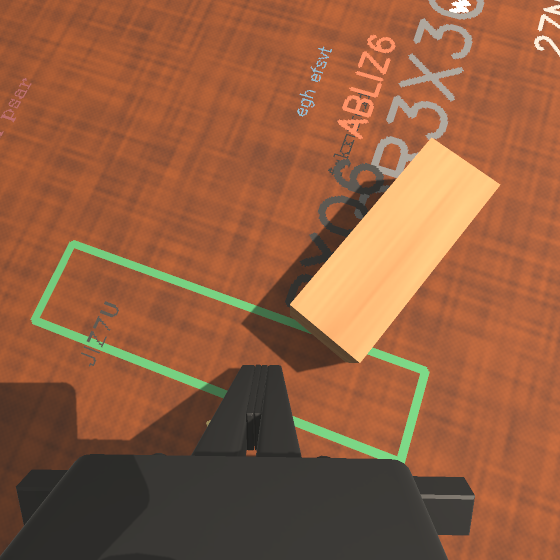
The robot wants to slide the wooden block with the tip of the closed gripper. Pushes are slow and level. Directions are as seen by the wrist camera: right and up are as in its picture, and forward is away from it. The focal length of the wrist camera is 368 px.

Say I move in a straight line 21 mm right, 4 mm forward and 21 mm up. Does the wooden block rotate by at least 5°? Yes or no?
No

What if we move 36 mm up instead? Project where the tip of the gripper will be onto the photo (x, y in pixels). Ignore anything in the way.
[261, 278]

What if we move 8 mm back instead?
[260, 384]
